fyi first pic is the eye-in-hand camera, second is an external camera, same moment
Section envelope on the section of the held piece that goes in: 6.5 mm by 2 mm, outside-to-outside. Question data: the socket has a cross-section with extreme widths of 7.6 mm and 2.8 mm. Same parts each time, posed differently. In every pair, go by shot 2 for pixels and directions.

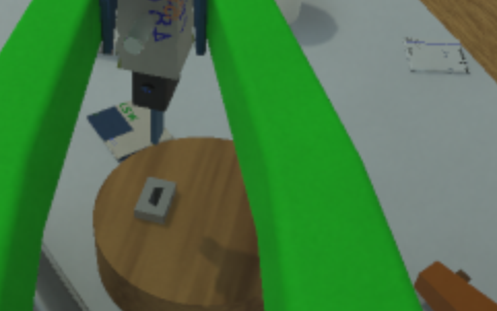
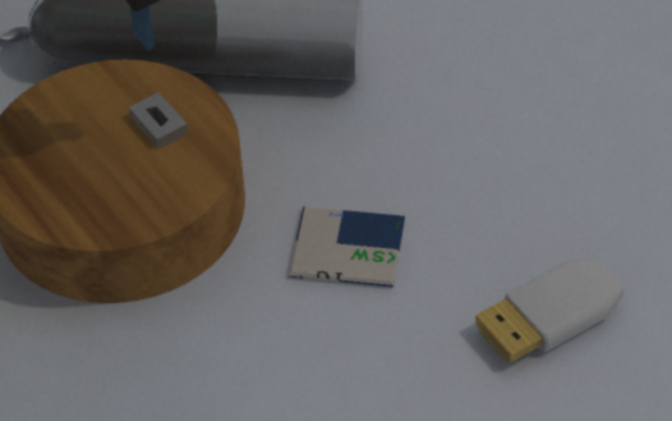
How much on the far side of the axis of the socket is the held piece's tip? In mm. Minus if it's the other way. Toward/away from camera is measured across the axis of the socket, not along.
-0.2
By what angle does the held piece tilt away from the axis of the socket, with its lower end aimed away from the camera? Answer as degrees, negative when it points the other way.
0
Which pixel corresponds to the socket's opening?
(157, 115)

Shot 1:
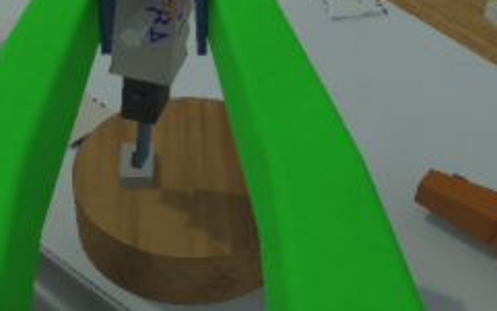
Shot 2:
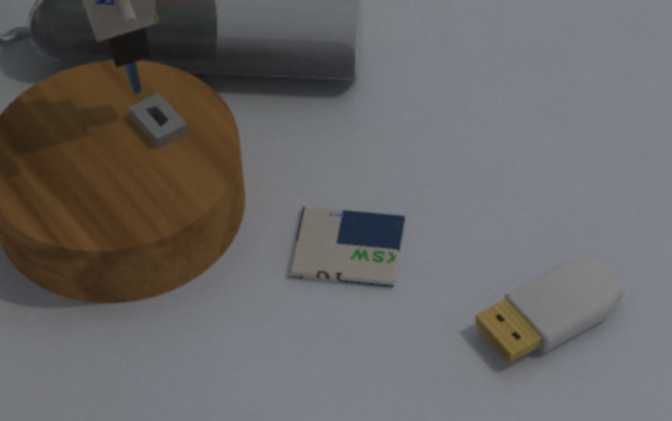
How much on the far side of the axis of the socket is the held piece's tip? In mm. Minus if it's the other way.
5.6
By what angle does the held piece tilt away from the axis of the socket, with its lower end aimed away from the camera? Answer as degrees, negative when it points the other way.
7
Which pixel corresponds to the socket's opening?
(157, 115)

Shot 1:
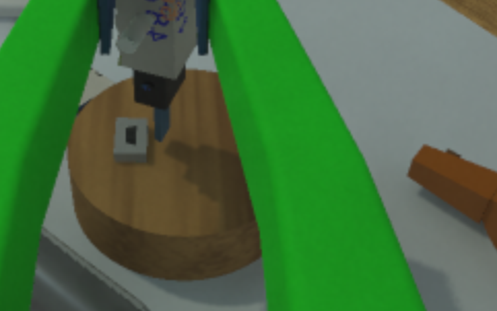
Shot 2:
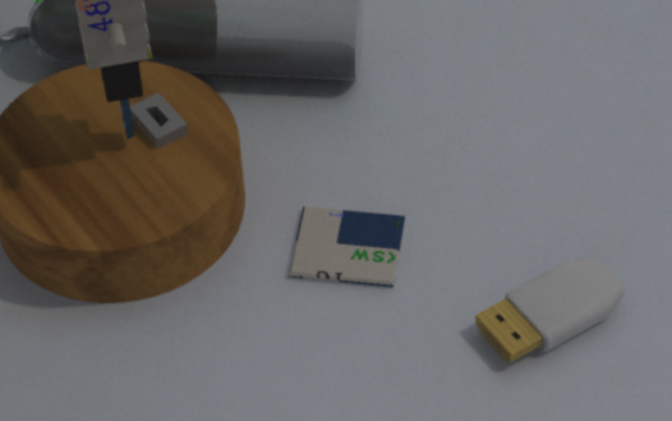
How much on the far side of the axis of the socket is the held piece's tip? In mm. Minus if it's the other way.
-3.6
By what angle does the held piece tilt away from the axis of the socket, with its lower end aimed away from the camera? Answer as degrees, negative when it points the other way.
-1
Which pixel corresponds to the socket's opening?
(157, 115)

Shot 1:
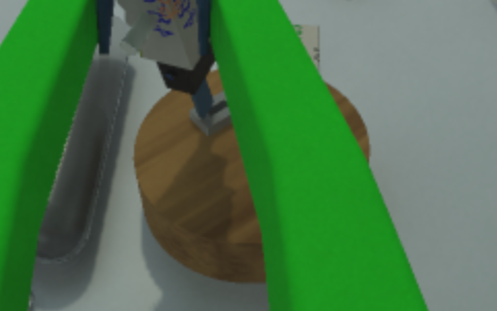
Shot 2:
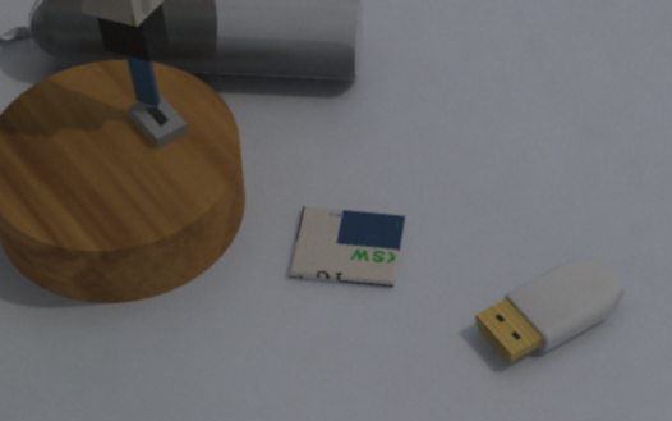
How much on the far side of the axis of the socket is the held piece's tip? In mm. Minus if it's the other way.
3.6
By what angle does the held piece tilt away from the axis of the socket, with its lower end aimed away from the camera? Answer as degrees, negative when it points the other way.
-9
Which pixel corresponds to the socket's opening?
(157, 115)
